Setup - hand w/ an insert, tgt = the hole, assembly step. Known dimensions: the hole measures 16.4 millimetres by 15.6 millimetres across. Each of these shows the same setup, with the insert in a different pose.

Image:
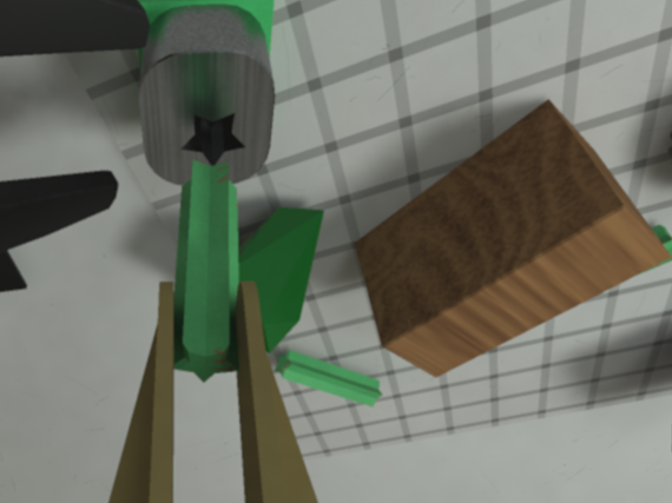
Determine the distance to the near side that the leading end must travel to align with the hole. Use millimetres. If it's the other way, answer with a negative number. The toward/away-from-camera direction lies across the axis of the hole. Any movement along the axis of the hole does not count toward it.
1.7
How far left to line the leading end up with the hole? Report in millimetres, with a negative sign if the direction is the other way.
-1.4
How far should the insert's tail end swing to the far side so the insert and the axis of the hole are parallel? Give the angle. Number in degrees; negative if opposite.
0

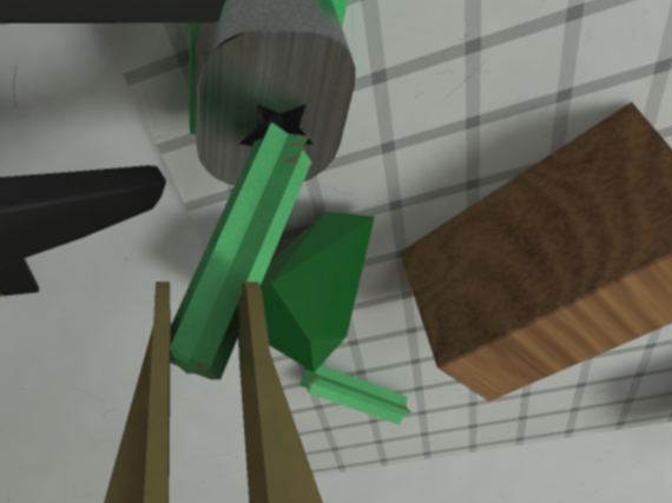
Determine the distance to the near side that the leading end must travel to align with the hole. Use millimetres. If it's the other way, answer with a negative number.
1.0
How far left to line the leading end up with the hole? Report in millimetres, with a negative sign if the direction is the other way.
1.5
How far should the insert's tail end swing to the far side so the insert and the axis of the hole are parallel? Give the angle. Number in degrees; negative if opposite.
-13

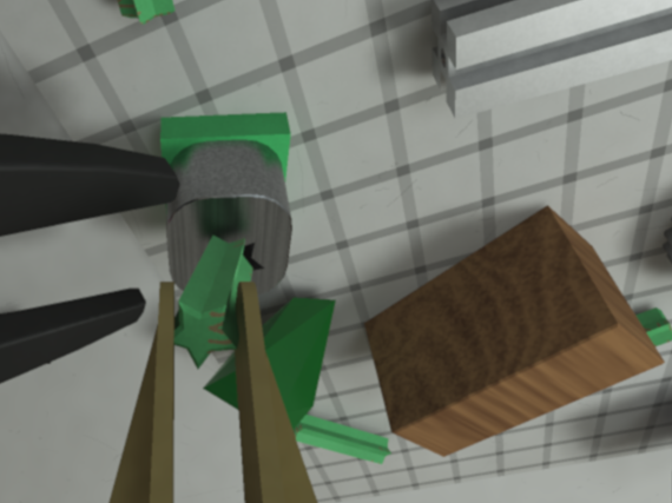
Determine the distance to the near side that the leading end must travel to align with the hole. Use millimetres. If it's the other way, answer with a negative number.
-6.2
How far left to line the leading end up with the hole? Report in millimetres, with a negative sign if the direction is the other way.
-1.6
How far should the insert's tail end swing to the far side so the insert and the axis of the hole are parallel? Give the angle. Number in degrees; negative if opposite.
31

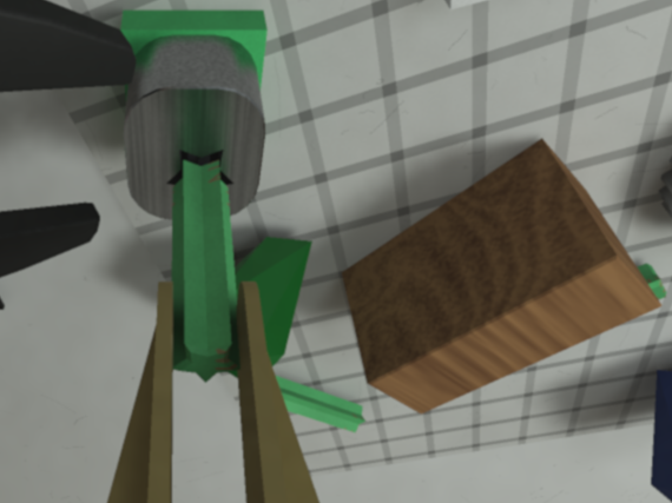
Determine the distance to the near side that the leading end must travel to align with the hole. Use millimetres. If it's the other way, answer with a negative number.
0.0
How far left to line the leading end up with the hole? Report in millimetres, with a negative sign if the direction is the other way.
0.0
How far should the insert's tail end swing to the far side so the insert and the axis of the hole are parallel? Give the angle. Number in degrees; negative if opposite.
0

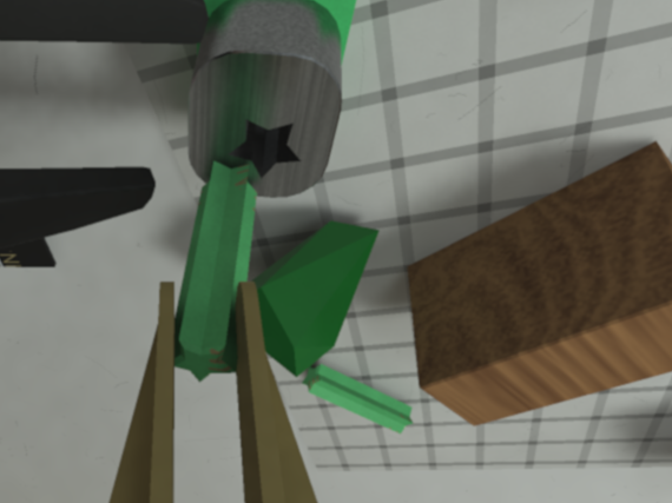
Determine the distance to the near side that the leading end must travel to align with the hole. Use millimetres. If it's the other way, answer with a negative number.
9.7
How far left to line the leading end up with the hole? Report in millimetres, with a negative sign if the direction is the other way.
-7.1
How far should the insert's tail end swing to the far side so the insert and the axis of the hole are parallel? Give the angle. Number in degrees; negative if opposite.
3

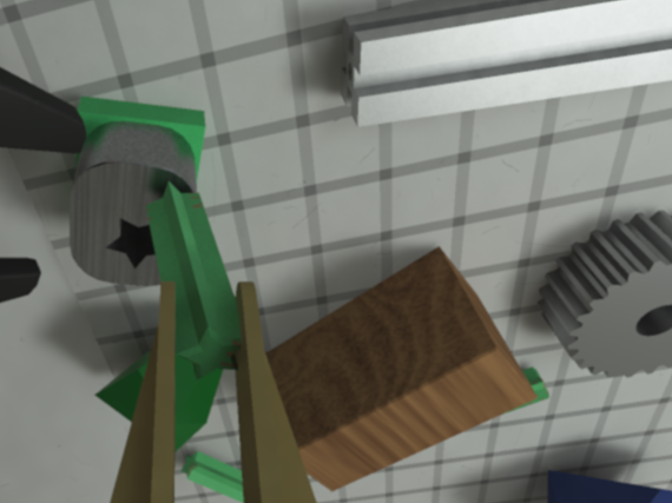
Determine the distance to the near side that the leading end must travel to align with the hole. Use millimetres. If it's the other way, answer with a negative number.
-13.0
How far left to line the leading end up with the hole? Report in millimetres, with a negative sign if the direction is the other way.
8.7
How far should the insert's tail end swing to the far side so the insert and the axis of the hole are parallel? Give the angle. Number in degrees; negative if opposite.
2

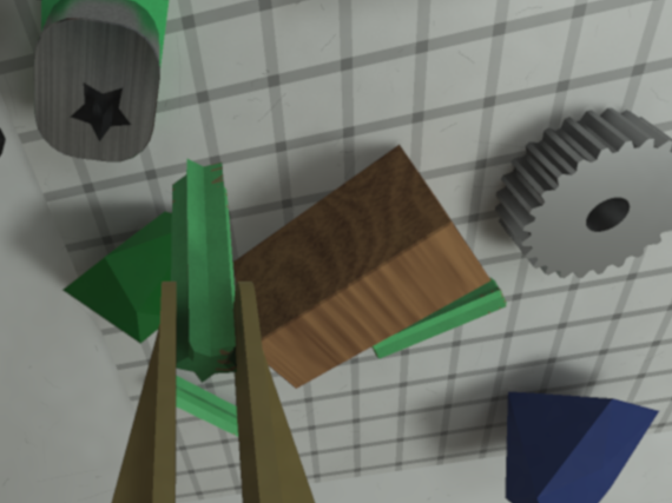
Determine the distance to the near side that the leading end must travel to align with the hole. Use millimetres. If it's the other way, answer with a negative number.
3.2
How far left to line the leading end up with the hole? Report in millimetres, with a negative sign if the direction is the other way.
24.8
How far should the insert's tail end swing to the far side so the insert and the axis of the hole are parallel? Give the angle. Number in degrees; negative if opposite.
-9

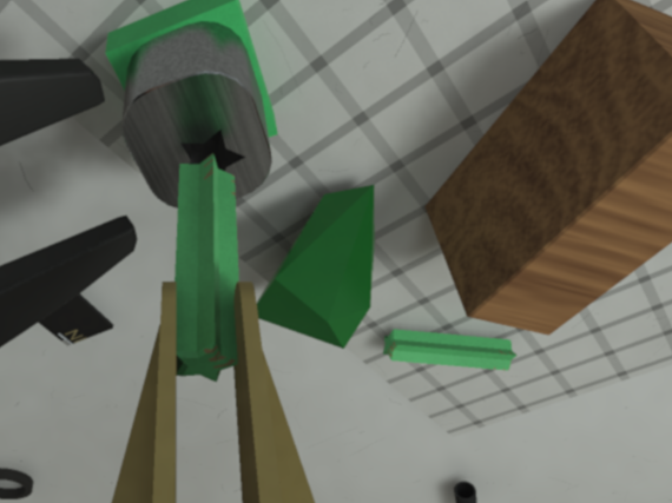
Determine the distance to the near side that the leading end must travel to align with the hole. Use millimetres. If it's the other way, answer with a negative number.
-1.1
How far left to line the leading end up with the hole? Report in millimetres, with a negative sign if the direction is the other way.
-1.5
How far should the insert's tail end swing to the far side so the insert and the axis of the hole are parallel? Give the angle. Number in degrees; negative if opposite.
-1
